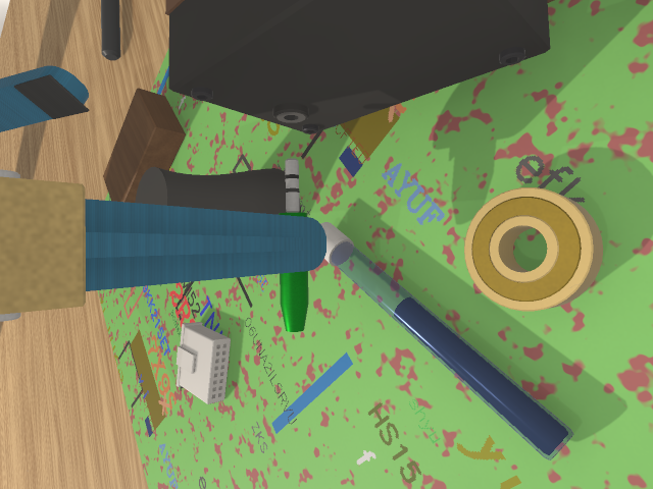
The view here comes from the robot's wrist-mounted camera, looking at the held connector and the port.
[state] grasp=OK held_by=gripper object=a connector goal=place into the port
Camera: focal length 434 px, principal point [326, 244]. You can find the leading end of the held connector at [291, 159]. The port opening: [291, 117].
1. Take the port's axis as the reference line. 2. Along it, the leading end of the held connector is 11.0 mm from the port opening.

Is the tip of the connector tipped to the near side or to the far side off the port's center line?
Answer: near side
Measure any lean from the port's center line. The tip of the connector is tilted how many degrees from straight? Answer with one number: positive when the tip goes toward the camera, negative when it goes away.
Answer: +5°
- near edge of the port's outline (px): [291, 114]
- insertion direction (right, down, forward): [-0.02, -1.00, 0.08]
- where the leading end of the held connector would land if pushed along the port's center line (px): [291, 117]
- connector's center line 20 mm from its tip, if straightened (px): [292, 236]
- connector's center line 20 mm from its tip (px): [293, 236]
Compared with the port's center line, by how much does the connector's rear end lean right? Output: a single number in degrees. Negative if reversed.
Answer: 0
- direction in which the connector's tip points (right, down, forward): [-0.02, -1.00, -0.01]
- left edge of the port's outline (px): [283, 117]
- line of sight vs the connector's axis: 80 degrees
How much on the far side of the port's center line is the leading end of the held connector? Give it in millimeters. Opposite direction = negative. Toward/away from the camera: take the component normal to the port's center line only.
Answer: 0
